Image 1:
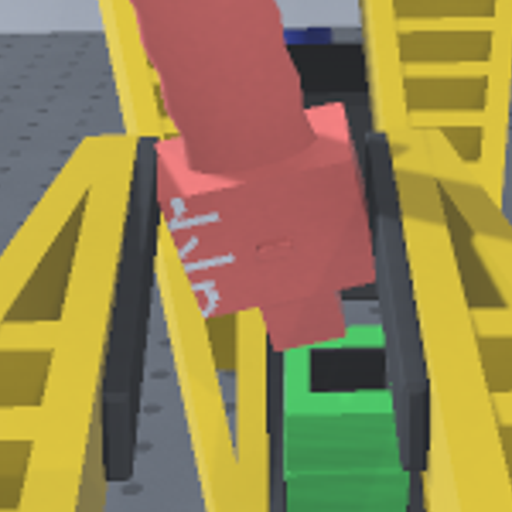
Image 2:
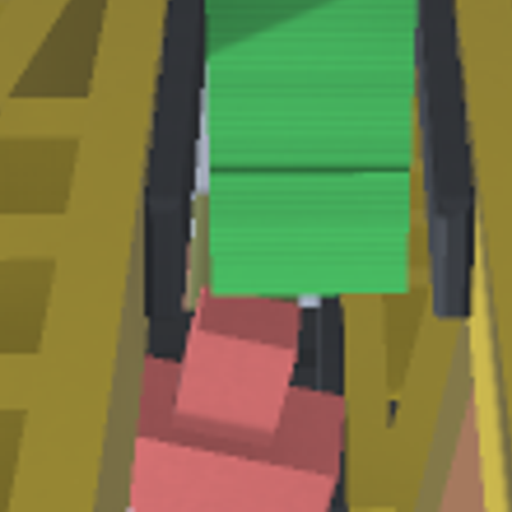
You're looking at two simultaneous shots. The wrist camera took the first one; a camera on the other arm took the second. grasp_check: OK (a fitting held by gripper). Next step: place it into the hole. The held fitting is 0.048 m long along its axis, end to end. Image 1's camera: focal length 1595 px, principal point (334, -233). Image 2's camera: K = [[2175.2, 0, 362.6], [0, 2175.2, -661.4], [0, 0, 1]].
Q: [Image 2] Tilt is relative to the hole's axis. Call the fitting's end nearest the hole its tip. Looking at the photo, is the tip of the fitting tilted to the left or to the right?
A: To the right.

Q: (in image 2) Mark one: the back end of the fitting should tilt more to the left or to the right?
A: right

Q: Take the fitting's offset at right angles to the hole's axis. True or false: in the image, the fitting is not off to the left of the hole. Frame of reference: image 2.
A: False
